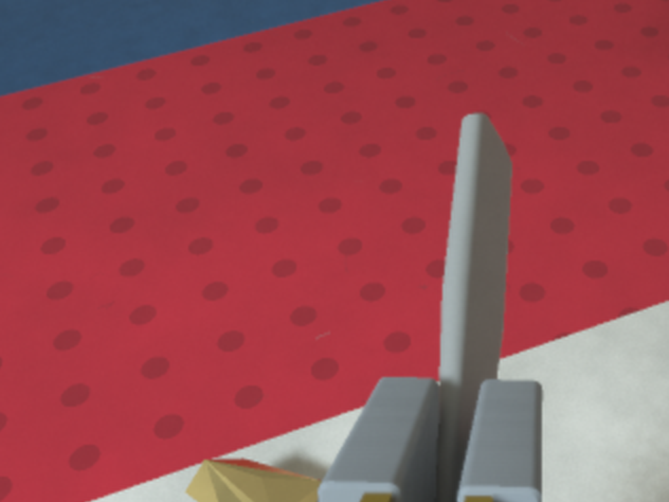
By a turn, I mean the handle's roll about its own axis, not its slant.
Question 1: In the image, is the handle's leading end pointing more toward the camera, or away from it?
Away
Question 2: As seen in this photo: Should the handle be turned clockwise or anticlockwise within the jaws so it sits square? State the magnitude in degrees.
Clockwise, 24.9°
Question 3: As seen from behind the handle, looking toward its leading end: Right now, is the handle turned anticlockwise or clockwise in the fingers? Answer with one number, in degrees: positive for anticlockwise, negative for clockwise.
24.9
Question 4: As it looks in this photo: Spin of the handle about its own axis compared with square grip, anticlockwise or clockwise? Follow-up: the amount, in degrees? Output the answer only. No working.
Anticlockwise, 24.9°
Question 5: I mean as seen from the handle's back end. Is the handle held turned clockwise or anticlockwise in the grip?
Anticlockwise
